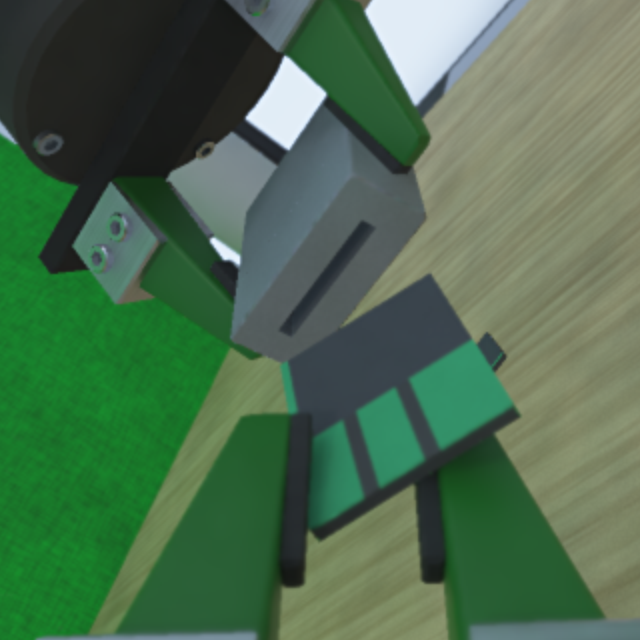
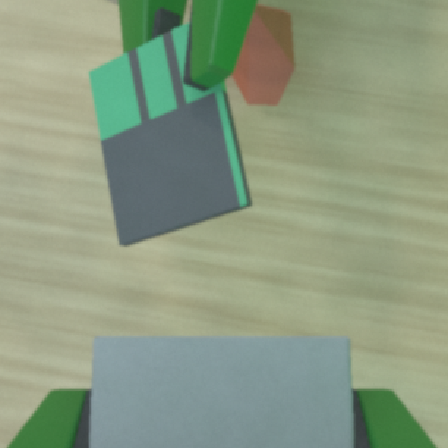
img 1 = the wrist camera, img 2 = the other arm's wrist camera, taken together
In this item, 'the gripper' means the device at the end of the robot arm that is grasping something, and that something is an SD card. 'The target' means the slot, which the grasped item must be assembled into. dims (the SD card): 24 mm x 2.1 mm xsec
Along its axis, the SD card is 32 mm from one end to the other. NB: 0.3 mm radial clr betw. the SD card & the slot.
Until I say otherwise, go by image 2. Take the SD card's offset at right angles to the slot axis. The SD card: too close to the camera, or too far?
Too far

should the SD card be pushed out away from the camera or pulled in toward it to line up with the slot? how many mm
pulled in toward the camera, 1.2 mm

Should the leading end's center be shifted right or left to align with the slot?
right

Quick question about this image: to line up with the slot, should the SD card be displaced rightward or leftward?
It should be displaced rightward.

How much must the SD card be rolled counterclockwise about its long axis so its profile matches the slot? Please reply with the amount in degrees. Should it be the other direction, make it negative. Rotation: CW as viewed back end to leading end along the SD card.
27

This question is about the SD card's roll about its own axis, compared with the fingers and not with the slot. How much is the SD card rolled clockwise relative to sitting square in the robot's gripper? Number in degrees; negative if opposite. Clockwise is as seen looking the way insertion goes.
-30

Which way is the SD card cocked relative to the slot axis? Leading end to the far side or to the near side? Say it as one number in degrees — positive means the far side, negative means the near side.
-1

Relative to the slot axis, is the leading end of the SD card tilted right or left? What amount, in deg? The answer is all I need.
12° right
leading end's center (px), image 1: [358, 323]
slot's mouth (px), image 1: [325, 280]
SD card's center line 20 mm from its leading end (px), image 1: [390, 406]
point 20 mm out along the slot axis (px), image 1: [329, 364]
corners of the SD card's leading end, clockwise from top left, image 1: [280, 364], [429, 271], [436, 283], [288, 375]
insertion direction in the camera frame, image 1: [-0.10, -0.49, 0.86]
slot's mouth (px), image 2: [221, 336]
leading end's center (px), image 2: [183, 227]
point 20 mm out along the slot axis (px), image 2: [221, 208]
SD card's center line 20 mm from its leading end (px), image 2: [160, 111]
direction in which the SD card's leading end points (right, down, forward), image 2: [0.20, 0.96, -0.19]
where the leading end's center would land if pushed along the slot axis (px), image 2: [181, 336]
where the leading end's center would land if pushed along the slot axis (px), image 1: [352, 255]
